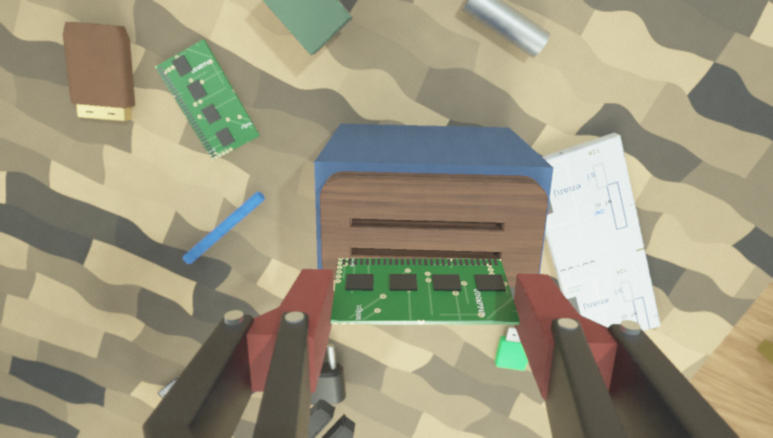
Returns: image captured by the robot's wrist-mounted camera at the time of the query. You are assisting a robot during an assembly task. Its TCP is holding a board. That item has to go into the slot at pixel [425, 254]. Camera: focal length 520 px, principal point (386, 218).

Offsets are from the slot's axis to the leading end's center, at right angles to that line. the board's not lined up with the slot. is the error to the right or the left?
to the left
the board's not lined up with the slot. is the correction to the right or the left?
to the right
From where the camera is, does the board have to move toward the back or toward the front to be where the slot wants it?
back
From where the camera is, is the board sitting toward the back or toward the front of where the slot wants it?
front
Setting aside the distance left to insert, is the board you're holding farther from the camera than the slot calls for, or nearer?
Nearer
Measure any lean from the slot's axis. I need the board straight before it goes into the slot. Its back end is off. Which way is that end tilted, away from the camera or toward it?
Away from the camera.
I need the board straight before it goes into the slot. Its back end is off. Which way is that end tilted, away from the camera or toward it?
Away from the camera.
